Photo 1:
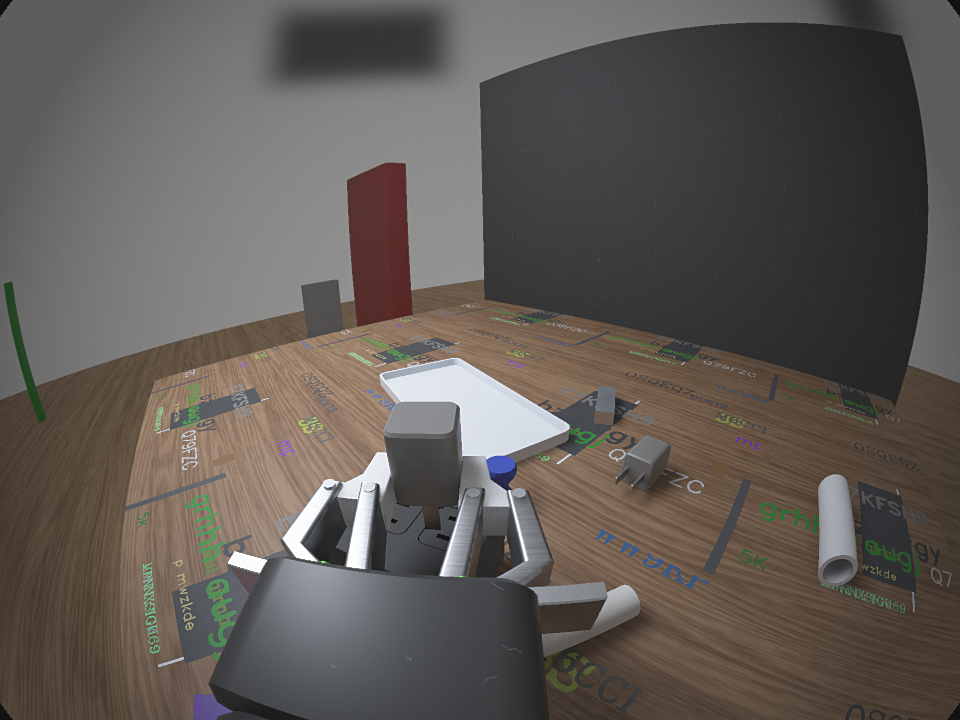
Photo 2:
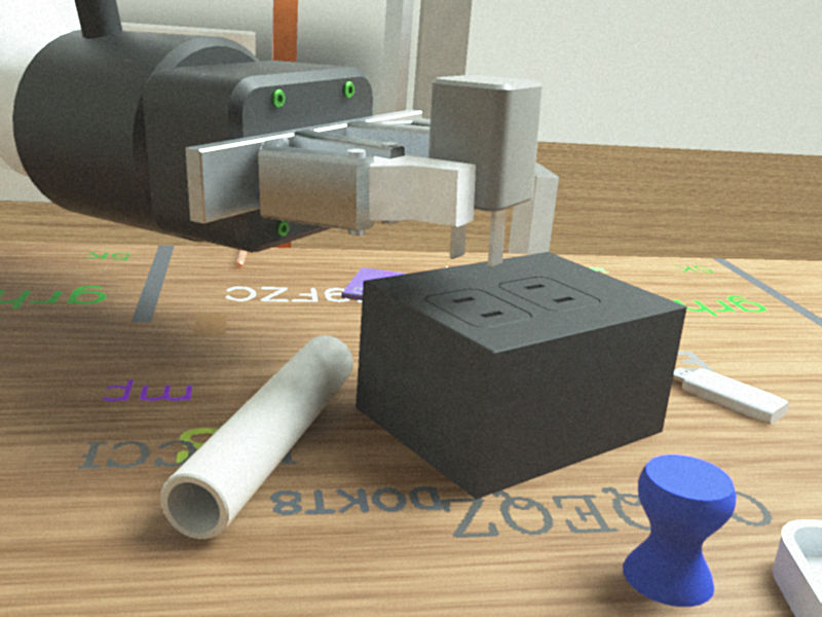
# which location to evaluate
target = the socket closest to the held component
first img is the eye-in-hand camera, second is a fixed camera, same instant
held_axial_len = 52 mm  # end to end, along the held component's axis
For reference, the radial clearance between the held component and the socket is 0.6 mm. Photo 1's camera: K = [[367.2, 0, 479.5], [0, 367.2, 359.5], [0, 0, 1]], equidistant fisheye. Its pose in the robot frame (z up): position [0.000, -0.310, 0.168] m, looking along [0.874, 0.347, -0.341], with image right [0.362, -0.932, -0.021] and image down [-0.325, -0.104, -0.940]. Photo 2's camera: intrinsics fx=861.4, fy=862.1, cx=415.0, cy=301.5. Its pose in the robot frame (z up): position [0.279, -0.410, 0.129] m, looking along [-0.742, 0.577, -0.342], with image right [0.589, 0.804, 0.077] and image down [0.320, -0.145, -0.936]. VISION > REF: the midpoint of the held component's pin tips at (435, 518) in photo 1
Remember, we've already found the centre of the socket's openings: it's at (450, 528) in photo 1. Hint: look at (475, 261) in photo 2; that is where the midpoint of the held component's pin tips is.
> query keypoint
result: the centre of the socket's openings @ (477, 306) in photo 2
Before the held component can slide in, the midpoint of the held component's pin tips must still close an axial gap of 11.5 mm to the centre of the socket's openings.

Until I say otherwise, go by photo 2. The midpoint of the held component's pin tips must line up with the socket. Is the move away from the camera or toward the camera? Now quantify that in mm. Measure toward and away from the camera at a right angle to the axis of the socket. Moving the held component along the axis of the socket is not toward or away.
7 mm toward
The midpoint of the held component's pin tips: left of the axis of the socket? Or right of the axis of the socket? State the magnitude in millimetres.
2 mm left
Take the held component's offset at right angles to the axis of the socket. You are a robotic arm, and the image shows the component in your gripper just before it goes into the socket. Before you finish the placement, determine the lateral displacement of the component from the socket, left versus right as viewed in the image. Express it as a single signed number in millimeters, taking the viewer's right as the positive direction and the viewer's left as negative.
-2 mm
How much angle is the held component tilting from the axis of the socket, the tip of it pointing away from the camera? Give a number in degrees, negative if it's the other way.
-0.9
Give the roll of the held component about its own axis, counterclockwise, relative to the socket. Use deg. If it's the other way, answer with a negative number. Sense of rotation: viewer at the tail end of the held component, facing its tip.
20.2
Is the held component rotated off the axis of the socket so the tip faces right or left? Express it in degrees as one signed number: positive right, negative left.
2.0
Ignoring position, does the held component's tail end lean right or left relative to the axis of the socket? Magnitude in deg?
2.0 degrees left
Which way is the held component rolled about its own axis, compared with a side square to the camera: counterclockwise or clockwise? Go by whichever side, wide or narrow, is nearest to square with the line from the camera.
Clockwise
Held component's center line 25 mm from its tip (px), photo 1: (429, 474)
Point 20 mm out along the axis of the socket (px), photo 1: (447, 496)
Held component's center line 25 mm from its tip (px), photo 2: (481, 176)
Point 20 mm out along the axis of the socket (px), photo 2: (484, 240)
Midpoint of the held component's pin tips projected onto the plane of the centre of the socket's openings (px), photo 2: (471, 298)
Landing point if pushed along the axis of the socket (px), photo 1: (437, 535)
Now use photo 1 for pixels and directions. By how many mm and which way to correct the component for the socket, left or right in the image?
6 mm right
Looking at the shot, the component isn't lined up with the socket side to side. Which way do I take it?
Right
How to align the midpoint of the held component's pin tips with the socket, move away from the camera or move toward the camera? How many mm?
4 mm away
